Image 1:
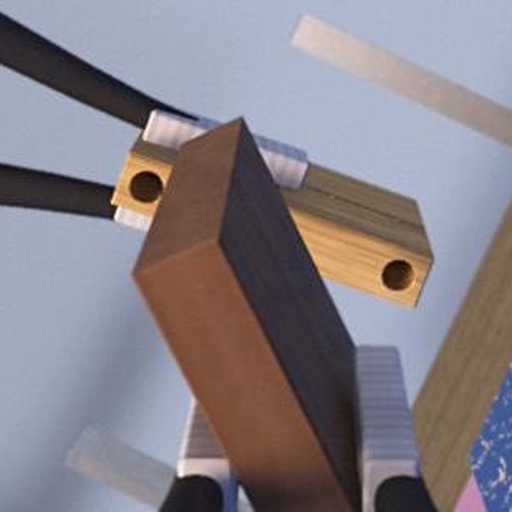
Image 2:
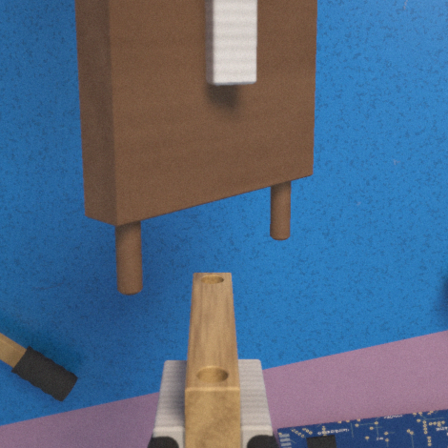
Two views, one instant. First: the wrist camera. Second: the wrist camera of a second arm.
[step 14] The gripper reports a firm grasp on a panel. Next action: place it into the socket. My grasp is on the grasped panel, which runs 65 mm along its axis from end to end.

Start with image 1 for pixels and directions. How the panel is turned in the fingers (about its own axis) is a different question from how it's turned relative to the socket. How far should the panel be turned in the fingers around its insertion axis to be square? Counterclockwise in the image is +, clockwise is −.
-26°
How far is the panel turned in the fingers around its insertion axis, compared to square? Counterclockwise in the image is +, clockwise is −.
26°
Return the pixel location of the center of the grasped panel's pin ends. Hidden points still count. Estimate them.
(297,265)
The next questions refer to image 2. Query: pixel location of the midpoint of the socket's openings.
(212,319)
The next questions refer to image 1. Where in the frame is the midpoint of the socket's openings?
(273,232)
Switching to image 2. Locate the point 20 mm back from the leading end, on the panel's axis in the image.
(212,165)
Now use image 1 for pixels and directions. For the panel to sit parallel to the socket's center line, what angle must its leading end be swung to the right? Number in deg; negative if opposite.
1
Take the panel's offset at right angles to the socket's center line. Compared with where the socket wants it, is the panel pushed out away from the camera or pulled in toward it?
Pushed out
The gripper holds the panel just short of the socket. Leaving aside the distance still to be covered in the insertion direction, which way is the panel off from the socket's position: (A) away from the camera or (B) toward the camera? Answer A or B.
A
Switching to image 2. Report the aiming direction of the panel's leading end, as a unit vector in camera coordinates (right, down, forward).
[0.00, 0.98, 0.21]
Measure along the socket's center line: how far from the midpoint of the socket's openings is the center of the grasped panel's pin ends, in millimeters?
10.6 mm
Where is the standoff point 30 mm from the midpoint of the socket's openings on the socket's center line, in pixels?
(211,173)
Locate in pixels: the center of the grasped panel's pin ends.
(213,262)
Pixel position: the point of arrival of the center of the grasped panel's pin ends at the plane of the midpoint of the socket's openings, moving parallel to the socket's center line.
(213,310)
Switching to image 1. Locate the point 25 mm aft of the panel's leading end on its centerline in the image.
(297,331)
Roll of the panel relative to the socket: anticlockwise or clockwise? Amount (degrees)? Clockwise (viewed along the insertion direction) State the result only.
45 degrees clockwise
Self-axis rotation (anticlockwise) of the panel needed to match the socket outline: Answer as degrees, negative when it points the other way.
45
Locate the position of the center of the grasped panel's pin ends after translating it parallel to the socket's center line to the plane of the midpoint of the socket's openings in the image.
(297,242)
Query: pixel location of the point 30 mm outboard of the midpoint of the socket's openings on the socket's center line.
(267,303)
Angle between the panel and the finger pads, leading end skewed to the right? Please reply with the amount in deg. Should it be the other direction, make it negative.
-1
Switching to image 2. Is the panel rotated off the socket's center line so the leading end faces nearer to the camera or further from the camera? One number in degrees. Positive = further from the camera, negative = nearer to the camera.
-1
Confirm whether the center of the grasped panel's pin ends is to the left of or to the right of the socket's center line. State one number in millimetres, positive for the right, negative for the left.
0.3
